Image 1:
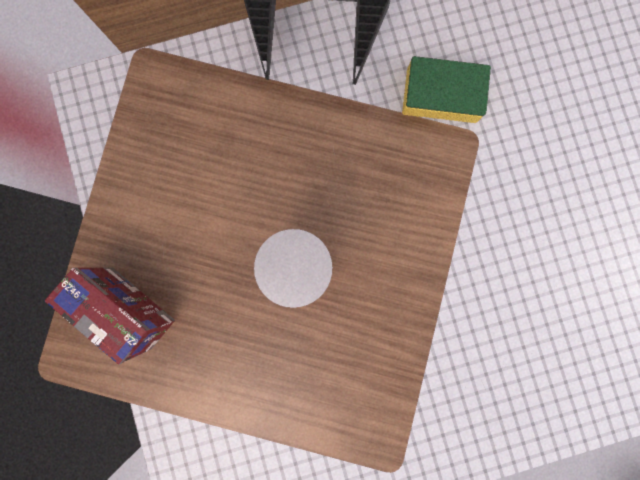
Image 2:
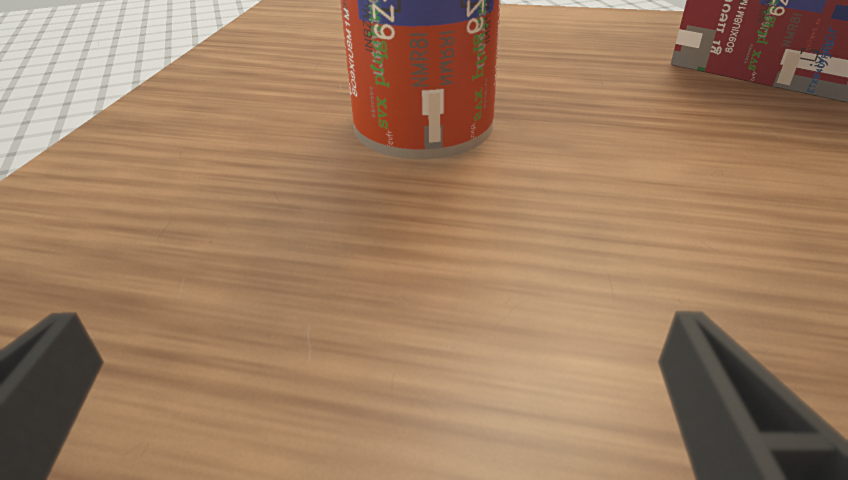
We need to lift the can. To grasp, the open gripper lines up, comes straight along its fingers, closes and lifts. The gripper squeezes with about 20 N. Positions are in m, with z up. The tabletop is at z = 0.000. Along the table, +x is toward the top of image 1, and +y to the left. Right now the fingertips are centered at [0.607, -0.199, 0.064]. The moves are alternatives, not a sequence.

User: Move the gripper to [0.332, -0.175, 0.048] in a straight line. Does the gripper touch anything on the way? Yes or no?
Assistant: Yes

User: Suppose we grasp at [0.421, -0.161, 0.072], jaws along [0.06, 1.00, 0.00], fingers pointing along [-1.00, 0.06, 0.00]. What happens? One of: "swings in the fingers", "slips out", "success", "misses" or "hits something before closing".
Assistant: hits something before closing

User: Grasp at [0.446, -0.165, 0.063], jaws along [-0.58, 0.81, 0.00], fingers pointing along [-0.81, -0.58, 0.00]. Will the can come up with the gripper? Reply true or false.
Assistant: false

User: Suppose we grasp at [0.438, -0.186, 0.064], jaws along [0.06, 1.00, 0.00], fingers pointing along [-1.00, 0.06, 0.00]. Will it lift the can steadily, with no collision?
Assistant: No.

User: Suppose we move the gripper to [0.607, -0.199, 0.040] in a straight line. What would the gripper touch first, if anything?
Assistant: Nothing

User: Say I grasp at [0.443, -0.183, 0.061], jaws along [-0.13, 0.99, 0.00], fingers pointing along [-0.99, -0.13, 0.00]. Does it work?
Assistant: No

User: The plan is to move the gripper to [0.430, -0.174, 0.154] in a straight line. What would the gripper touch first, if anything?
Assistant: Nothing

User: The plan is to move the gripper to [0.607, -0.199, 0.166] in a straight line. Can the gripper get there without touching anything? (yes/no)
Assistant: yes
